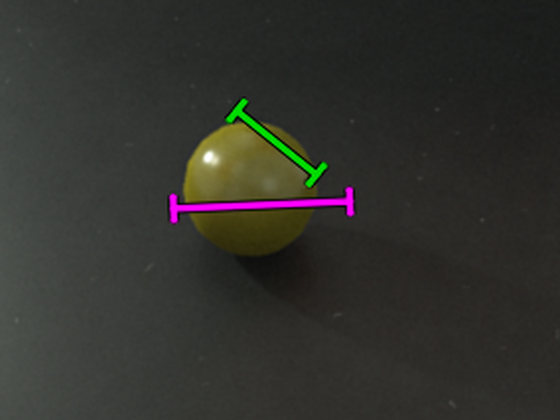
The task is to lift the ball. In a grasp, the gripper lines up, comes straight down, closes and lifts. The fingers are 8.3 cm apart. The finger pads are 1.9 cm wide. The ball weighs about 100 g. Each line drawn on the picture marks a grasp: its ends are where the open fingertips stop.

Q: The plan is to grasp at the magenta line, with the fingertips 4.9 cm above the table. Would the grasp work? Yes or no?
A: No
